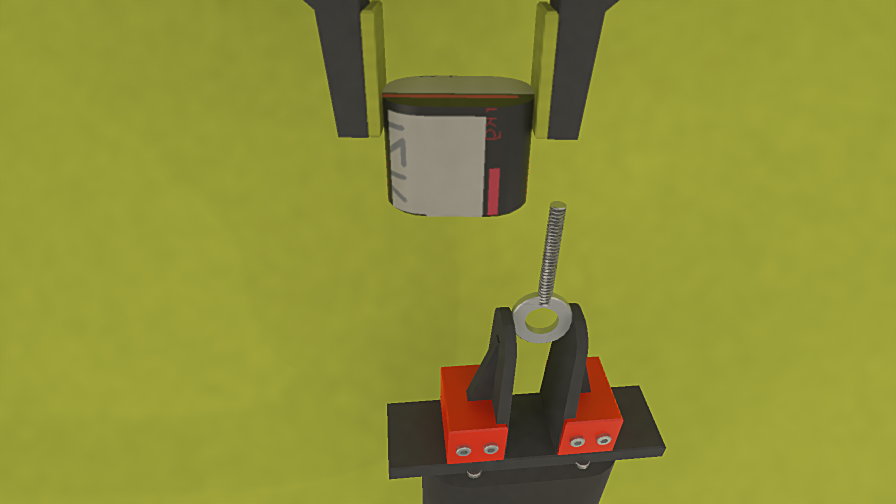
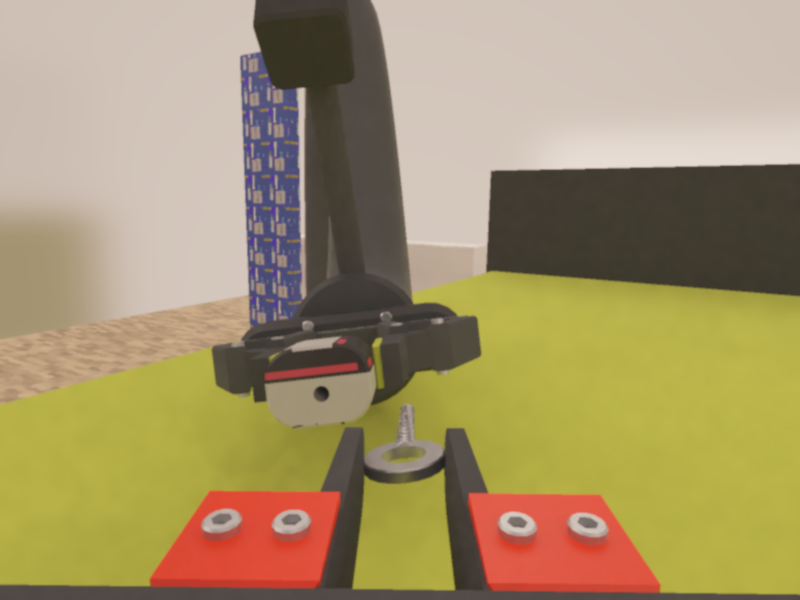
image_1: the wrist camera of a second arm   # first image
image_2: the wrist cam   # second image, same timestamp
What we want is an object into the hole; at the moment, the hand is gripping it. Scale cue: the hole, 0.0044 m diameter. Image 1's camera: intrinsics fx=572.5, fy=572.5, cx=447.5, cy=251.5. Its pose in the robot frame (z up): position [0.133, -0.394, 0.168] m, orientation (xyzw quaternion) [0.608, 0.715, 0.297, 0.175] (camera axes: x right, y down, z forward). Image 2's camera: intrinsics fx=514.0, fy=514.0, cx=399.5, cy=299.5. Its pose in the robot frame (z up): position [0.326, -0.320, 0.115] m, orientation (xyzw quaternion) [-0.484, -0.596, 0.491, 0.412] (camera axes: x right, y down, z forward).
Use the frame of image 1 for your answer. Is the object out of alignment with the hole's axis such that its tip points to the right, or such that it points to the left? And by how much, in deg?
Right, 2 deg
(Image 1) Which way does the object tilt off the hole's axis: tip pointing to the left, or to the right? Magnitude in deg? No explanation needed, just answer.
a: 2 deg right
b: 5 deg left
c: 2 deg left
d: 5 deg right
a
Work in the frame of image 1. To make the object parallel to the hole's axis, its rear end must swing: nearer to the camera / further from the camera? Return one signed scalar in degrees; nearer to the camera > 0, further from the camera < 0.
2
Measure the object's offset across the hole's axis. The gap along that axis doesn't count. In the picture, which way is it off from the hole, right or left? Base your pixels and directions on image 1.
right
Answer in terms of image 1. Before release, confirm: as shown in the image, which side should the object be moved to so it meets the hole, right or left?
Left
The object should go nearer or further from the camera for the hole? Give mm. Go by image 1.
Nearer, 8 mm.
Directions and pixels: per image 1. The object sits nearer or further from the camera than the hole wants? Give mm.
Further, 8 mm.
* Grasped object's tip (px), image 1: (558, 204)
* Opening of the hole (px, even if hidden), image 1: (460, 190)
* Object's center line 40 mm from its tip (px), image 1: (538, 334)
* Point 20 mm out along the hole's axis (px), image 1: (458, 267)
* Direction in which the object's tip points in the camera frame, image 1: [0.03, -0.84, -0.55]
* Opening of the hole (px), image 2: (321, 393)
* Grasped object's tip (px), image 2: (407, 410)
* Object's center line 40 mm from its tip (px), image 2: (403, 472)
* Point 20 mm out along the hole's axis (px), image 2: (307, 411)
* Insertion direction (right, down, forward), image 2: [0.01, -0.02, 1.00]
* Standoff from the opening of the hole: 6 mm
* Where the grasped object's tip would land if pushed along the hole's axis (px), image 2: (407, 405)
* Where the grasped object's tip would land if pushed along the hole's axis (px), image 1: (561, 180)
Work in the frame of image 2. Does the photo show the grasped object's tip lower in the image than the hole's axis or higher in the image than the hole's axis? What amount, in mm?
Lower, 3 mm
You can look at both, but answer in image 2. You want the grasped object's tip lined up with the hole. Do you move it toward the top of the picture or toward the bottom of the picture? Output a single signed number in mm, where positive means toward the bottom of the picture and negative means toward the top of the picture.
-3
